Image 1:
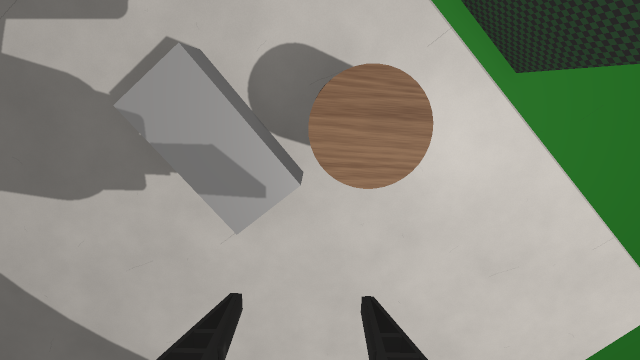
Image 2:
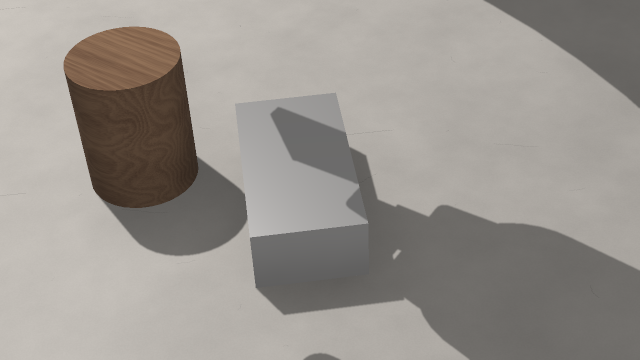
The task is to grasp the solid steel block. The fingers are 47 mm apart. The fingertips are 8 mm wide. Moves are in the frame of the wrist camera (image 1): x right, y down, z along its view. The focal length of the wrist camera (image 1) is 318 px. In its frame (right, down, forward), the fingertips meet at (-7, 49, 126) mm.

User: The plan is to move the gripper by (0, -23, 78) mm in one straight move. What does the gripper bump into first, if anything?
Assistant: Nothing

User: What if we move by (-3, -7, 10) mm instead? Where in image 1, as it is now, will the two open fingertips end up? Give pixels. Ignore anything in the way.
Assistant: (239, 276) and (350, 278)

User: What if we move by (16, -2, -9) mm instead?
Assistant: (279, 306) and (407, 309)

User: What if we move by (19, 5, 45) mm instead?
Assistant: (298, 277) and (386, 279)

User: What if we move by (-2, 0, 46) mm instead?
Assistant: (259, 269) and (346, 271)

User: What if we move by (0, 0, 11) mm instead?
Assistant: (249, 291) and (358, 293)

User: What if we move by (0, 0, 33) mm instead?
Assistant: (258, 276) and (352, 278)
